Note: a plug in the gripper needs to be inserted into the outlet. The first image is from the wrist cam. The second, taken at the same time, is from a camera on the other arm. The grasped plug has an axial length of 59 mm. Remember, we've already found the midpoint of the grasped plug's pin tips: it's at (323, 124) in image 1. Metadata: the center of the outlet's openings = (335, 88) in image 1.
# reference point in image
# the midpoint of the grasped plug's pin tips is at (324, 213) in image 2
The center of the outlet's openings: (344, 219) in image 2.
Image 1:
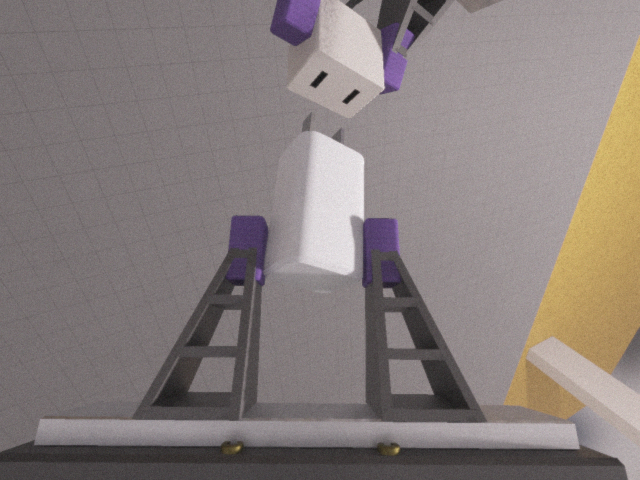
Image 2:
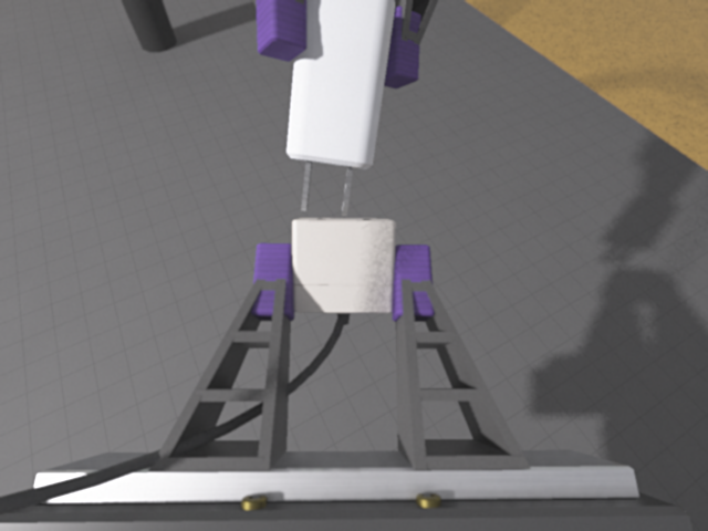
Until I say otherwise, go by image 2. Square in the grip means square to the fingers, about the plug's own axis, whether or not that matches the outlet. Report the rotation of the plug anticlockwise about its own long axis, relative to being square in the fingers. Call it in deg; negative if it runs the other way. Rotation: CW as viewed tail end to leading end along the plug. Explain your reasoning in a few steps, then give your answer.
Across its leading end, its midline runs from (301, 210) to (346, 216)
Square in the fingers, that would run from (304, 212) to (342, 214)
So it's rolled about 32° clockwise
=> -32

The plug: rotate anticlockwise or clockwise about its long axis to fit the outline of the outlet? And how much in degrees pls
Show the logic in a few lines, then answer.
Across its leading end, its midline runs from (301, 210) to (346, 216)
Matched to the outlet, that would run from (302, 210) to (346, 216)
So it's rolled about 2° anticlockwise
=> clockwise, 2 degrees

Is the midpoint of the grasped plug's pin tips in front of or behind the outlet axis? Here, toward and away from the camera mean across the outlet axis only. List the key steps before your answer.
Image 2: leading end at (324, 213), outlet at (344, 219)
Image 1: leading end at (323, 124), outlet at (335, 88)
Let g be the gap along the axis, d the offset away from image 2's camera, and s the offset to the right in image 2
s ≈ -6.0 mm
In image 2 it looks 1.8 mm out along the axis: 1.0 g + 0.04 d = 1.8
In image 1 it looks -4.2 mm across the axis (right is positive): -0.58 d - 0.82 s = -4.2
Solving: g = 1.2 mm, d = 15.7 mm
=> behind

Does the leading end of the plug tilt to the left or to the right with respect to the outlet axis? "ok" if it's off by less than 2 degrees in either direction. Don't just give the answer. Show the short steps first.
Leading end at (324, 213)
50 mm back along its center line: (344, 38)
If it were straight, that would be at (324, 42)
The difference has a component of 20.0 px to the right
At about 3.45 px/mm, that's 20.0 / 3.45 = 5.8 mm
Its tail end leans asin(5.8 / 50) = 7° that way, so its leading end points to the left
=> left

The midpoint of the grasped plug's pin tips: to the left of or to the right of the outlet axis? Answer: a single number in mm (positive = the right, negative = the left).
-6.0

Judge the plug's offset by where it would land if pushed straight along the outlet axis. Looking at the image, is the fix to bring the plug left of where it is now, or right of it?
The fix is to bring it right.

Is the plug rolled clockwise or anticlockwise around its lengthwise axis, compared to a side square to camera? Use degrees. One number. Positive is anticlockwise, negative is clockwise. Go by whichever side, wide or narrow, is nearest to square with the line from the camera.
-1

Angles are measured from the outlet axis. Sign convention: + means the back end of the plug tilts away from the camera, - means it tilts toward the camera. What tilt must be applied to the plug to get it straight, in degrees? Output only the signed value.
+5

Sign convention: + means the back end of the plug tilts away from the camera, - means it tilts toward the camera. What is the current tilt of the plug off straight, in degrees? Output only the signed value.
-5
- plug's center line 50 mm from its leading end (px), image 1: (314, 249)
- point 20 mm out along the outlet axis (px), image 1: (335, 142)
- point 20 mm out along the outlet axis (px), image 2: (344, 144)
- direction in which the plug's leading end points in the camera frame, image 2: [-0.13, 0.96, 0.24]
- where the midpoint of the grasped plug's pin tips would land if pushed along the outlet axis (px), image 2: (324, 217)
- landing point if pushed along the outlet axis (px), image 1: (324, 122)

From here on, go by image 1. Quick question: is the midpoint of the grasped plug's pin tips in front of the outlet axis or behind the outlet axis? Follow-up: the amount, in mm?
behind, 16.4 mm

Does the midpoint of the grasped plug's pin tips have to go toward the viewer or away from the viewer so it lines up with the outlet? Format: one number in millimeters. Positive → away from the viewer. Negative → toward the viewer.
-16.4
